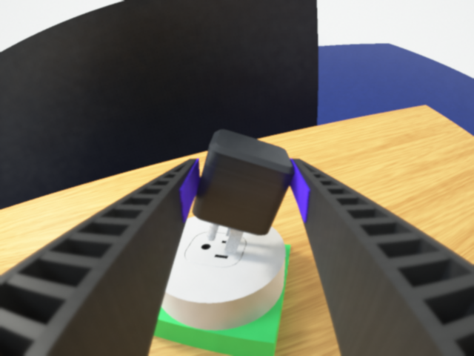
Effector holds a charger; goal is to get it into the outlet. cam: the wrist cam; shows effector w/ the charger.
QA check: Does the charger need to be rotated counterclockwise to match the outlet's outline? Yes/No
No
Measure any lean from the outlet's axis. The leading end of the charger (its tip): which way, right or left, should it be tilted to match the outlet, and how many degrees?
Right, 20°
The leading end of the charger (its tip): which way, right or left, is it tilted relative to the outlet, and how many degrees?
Left, 20°
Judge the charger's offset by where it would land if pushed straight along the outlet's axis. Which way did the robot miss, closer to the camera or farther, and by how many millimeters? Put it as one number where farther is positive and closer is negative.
-1.5 mm
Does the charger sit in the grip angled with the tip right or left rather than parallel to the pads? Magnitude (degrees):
18° left
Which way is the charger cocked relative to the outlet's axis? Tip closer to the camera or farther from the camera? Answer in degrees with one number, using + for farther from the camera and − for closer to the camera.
5
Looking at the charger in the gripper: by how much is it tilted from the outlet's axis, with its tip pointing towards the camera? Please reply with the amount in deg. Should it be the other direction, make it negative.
-5
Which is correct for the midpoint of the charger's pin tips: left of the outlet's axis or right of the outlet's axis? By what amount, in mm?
3.2 mm right
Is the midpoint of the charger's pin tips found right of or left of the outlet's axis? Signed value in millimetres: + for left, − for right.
-3.2
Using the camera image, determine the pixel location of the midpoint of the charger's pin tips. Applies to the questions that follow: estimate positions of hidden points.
(220, 241)
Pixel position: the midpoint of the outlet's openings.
(215, 248)
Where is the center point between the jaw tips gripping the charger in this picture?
(244, 170)
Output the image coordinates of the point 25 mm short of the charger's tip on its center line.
(234, 203)
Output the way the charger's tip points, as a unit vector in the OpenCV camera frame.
[-0.30, 0.86, 0.40]
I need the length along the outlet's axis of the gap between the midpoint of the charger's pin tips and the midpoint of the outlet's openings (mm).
5.2
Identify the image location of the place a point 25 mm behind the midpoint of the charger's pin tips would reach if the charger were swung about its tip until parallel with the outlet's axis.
(216, 201)
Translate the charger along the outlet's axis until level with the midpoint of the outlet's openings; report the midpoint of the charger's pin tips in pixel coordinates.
(221, 249)
